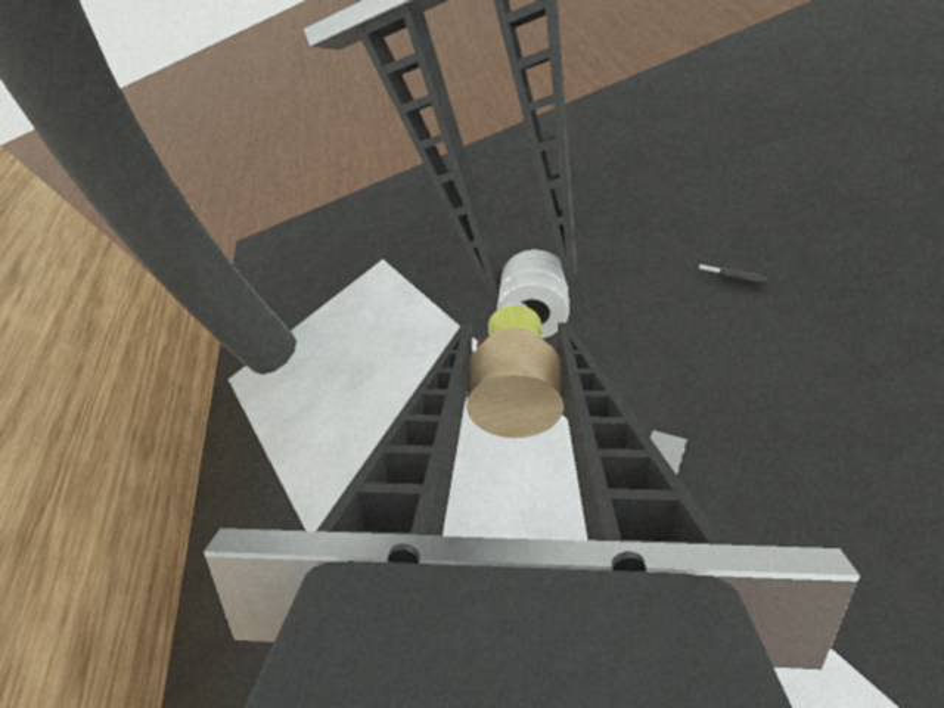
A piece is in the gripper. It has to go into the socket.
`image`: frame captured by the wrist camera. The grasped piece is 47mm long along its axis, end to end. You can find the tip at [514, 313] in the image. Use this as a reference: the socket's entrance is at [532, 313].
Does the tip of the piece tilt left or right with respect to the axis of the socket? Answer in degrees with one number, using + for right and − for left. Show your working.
Tip at [514, 313]
30 mm back along its center line: [514, 370]
If it were straight, that would be at [508, 370]
The difference has a component of 5.9 px right
At about 3.02 px/mm, that's 5.9 / 3.02 = 2.0 mm
Its tail end leans asin(2.0 / 30) = 4° that way, so its tip points left
Answer: -4

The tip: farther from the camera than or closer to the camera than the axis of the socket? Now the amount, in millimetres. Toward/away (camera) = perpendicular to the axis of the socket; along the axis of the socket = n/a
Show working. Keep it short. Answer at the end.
Tip at [514, 313], socket at [532, 313]
Gap along the axis ≈ 0.5 mm
Pushed straight in, it lands at [514, 313]
Its miss has a component of 1.3 px farther from the camera
Scale that way ≈ 2.09 px/mm
Offset = 1.3 / 2.09 = 0.6 mm
Answer: farther, 0.6 mm

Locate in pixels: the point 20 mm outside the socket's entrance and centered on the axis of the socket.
[530, 349]

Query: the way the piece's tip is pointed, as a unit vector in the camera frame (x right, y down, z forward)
[0.06, -0.68, 0.73]
